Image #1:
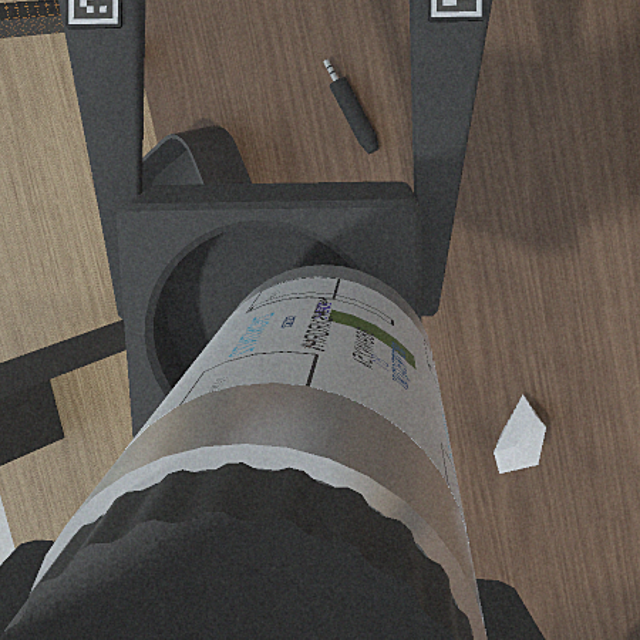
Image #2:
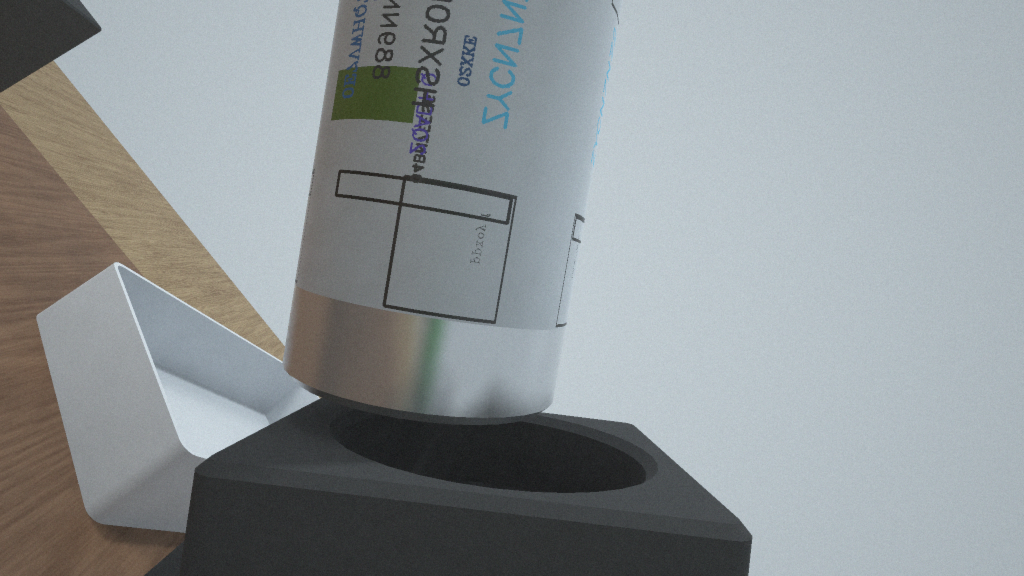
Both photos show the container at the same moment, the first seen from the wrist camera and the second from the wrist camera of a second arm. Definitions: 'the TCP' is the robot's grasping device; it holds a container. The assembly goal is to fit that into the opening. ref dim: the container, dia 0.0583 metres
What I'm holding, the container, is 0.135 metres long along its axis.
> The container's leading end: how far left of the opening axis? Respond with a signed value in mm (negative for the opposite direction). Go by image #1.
-18.4

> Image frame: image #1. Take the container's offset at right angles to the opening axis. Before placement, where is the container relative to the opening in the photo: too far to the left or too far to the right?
It's too far to the right.

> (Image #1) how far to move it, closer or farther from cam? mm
closer, 2.9 mm

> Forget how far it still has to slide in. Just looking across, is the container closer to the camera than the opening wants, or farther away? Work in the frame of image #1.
farther away

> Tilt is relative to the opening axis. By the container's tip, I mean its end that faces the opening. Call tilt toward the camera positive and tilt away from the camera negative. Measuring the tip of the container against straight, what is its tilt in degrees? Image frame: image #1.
-4°

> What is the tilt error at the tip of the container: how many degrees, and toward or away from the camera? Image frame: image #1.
4° away from the camera

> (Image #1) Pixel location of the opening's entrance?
(263, 337)

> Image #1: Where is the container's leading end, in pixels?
(325, 369)

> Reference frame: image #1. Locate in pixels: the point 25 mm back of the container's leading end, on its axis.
(317, 401)

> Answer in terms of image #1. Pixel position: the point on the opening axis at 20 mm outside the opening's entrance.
(255, 364)

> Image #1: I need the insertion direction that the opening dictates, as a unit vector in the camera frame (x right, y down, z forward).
[0.01, -0.20, 0.98]

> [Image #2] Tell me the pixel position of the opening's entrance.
(494, 437)

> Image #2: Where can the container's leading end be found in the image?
(421, 384)

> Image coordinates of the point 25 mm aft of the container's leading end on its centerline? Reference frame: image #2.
(439, 272)

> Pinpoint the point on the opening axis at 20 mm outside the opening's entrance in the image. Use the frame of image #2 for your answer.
(506, 342)

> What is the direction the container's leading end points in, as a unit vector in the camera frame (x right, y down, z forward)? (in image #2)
[-0.17, 0.99, 0.03]

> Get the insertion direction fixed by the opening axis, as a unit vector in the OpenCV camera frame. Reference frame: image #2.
[-0.12, 0.99, -0.04]

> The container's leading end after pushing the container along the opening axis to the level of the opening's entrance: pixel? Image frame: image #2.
(416, 420)

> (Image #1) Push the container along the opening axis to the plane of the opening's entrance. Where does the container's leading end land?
(326, 358)

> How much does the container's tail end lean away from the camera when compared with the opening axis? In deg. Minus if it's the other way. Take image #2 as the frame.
-5
